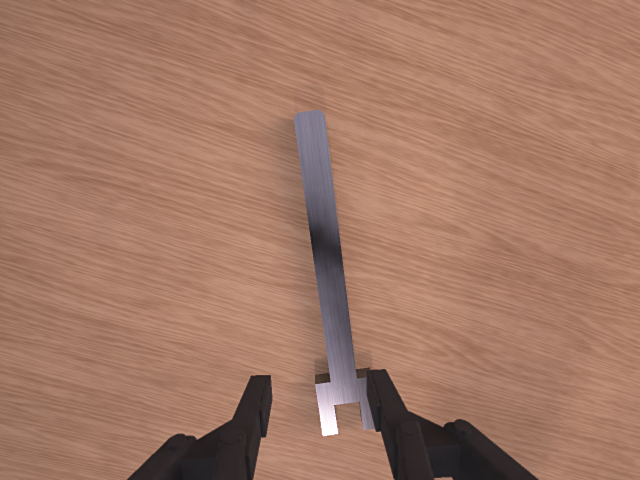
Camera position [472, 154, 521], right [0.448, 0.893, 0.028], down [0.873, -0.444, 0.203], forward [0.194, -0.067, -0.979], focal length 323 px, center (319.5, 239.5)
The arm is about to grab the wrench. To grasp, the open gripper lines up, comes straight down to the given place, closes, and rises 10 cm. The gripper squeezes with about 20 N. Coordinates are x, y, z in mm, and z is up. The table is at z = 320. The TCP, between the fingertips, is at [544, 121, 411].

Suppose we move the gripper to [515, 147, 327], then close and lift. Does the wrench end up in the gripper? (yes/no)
yes

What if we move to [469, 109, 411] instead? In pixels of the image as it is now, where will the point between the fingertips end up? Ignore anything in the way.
[186, 224]

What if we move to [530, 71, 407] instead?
[189, 402]

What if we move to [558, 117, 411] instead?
[325, 417]
